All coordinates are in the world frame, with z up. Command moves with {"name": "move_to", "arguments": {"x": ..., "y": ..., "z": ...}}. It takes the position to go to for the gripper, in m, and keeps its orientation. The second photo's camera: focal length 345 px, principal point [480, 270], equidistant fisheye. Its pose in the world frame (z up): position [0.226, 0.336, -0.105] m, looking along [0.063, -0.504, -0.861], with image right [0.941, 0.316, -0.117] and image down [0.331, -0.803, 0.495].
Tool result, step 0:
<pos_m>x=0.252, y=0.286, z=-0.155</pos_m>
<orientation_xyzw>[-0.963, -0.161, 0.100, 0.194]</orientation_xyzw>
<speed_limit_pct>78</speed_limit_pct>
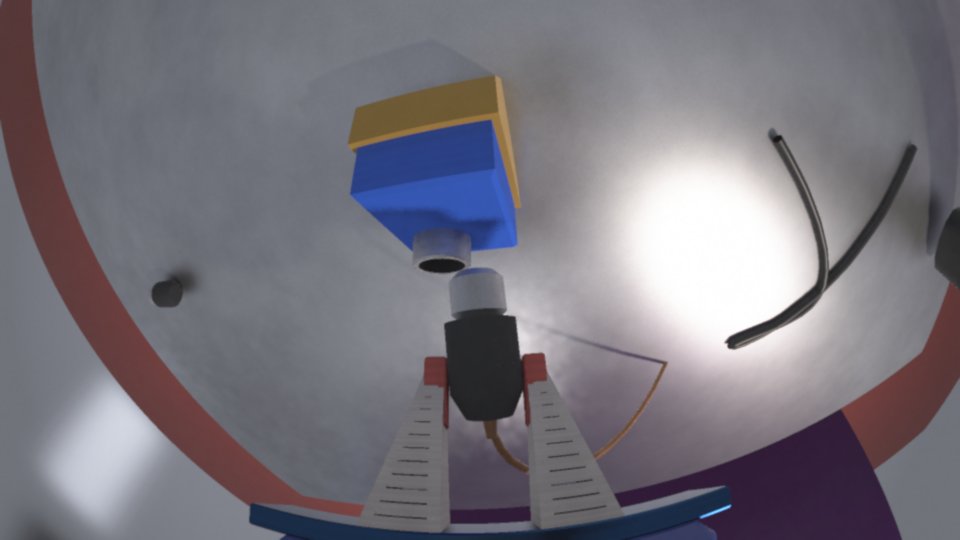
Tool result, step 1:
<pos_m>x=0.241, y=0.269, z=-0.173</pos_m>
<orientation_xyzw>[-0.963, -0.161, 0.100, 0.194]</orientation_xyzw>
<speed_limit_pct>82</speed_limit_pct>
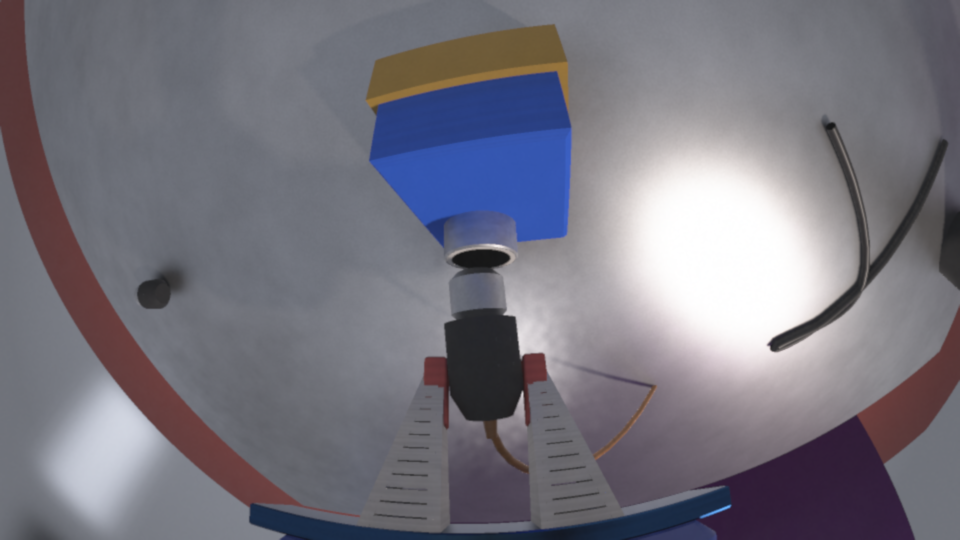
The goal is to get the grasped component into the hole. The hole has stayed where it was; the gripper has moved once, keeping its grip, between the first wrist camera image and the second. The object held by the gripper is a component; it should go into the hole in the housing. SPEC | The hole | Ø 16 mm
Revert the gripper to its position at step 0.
{"name": "move_to", "arguments": {"x": 0.252, "y": 0.286, "z": -0.155}}
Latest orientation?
[-0.963, -0.161, 0.100, 0.194]
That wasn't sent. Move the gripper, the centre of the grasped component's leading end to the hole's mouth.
{"name": "move_to", "arguments": {"x": 0.241, "y": 0.275, "z": -0.170}}
